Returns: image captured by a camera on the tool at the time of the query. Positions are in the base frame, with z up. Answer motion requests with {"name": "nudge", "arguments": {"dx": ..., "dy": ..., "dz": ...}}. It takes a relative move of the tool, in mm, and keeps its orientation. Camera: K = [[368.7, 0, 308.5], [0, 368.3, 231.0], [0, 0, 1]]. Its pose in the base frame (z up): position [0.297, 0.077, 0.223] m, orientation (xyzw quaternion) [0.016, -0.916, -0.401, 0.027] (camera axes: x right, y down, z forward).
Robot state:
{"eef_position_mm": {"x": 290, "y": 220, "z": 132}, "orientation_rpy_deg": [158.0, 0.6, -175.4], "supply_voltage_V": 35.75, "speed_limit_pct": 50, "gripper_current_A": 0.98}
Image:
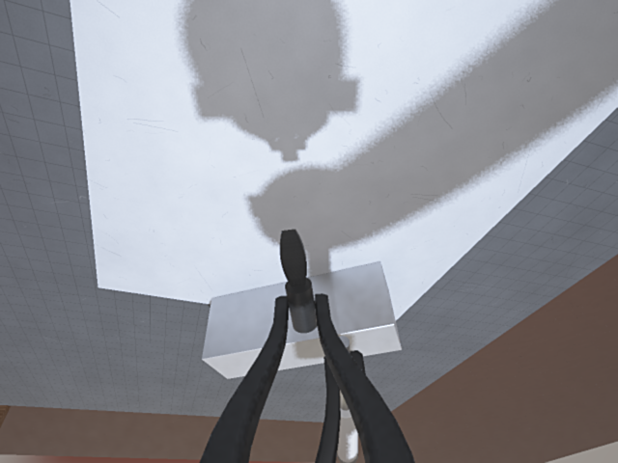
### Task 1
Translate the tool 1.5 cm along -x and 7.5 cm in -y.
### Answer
{"name": "nudge", "arguments": {"dx": -15, "dy": -75, "dz": 0}}
